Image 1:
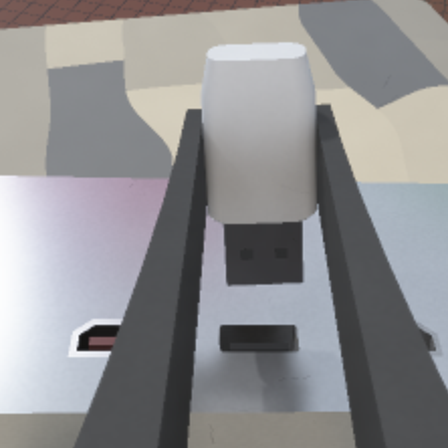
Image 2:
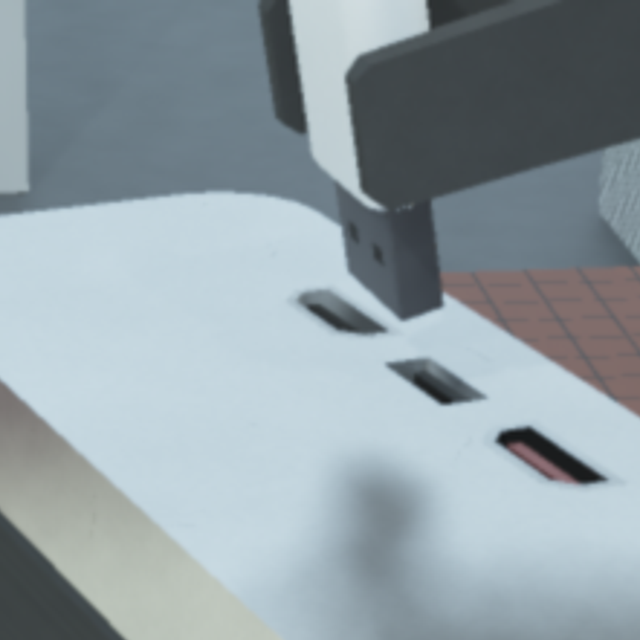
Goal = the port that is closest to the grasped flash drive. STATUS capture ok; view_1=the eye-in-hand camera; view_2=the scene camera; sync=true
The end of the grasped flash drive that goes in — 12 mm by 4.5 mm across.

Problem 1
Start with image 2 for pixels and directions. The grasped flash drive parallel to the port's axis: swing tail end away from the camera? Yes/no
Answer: Yes
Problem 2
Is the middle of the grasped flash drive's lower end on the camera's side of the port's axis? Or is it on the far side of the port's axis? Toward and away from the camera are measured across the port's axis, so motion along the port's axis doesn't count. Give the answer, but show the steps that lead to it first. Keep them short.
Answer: Image 2: tip at (395, 290), port at (435, 380)
Image 1: tip at (264, 276), port at (258, 338)
Let g be the gap along the axis, d the offset away from image 2's camera, and s the offset to the right in image 2
s ≈ -4.0 mm
In image 2 it looks 8.1 mm out along the axis: 0.94 g + 0.34 d = 8.1
In image 1 it looks 0.0 mm across the axis (right is positive): 0.94 d - 0.35 s = 0.0
Solving: g = 9.2 mm, d = -1.5 mm
Answer: Camera's side
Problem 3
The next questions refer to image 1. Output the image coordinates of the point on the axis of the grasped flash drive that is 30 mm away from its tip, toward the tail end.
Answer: (258, 101)
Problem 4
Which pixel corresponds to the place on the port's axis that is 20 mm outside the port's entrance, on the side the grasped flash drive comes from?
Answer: (267, 246)
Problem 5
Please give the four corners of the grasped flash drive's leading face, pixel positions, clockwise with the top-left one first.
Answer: (227, 269), (301, 266), (303, 284), (226, 287)
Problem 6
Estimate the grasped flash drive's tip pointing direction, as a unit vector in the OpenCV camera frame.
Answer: [0.03, 0.95, 0.30]
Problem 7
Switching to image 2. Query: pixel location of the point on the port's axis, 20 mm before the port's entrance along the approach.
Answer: (443, 172)
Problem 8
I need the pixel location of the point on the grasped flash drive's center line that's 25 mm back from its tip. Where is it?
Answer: (361, 38)
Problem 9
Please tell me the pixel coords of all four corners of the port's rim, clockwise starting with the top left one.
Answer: (381, 363), (428, 356), (491, 398), (442, 406)
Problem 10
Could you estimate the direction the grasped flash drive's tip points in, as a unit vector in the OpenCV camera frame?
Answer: [0.15, 0.81, 0.57]
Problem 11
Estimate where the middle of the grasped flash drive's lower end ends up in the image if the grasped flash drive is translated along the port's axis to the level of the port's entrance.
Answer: (392, 384)
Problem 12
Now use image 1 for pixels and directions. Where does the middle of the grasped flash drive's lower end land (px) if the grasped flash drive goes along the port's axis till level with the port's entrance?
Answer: (261, 316)
